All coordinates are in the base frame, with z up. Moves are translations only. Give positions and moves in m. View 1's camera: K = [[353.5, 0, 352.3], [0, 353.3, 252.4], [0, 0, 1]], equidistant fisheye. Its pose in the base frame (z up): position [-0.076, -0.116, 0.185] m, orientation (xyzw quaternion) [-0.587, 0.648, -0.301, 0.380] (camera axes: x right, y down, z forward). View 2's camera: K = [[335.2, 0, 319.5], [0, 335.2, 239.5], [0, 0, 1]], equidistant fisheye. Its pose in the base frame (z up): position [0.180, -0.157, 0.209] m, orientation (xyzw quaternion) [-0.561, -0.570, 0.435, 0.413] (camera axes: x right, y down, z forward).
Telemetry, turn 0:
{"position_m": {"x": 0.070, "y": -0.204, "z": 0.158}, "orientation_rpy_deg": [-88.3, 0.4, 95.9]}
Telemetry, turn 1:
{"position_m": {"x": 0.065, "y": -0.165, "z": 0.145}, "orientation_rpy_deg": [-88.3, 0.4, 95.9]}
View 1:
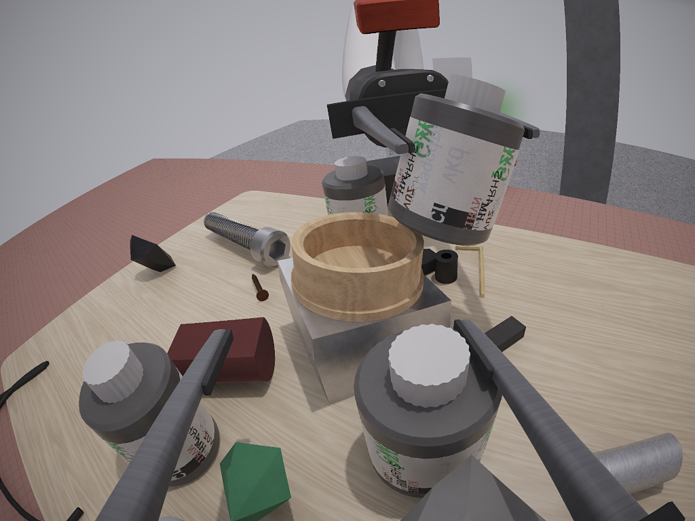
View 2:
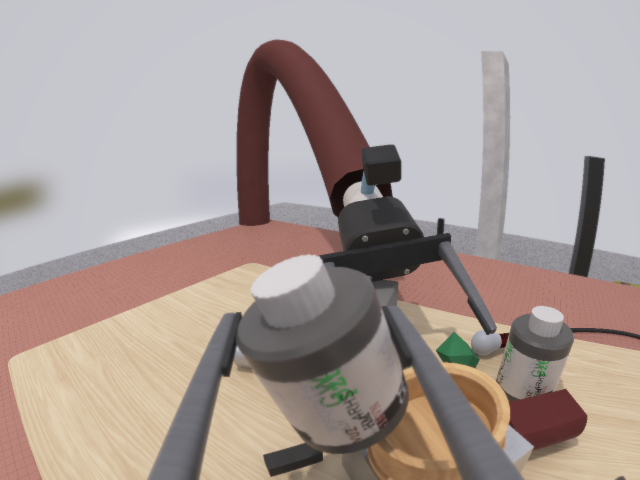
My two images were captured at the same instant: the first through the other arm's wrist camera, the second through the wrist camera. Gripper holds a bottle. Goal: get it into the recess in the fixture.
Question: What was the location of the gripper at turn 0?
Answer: {"x": 0.070, "y": -0.204, "z": 0.158}
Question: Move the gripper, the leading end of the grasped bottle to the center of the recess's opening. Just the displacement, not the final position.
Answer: {"x": 0.002, "y": 0.040, "z": -0.003}
